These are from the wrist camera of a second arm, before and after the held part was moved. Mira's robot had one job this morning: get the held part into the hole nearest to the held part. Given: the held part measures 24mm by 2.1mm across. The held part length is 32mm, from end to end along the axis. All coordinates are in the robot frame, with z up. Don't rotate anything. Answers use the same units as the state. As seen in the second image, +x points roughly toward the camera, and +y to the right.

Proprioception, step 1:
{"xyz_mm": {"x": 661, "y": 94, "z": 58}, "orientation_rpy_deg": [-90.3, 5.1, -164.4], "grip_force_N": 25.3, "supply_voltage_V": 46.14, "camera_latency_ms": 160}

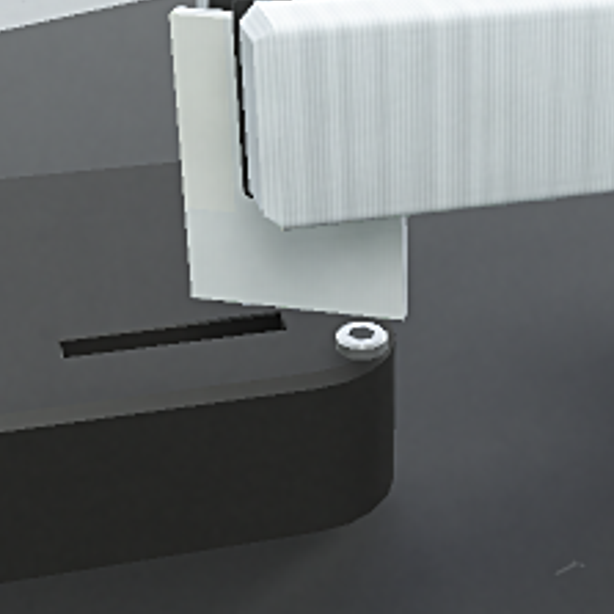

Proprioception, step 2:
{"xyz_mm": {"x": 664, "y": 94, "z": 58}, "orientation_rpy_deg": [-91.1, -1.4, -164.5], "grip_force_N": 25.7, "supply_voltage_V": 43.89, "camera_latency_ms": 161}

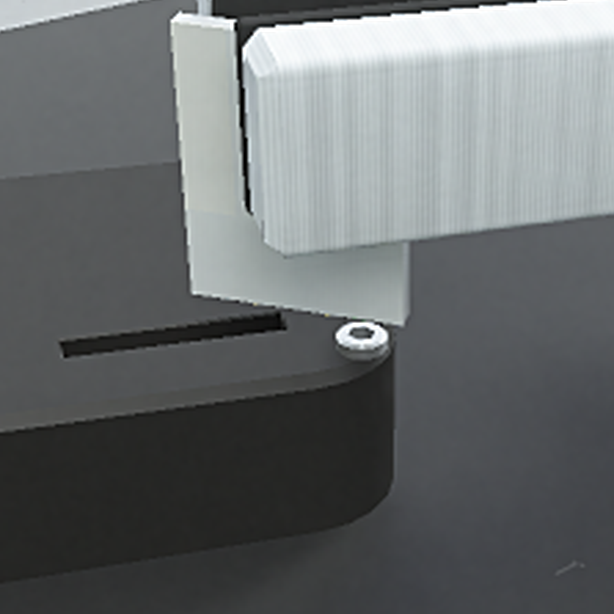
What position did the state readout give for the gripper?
{"x": 664, "y": 94, "z": 58}

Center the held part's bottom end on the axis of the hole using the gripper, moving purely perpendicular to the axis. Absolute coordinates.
{"x": 653, "y": 79, "z": 58}
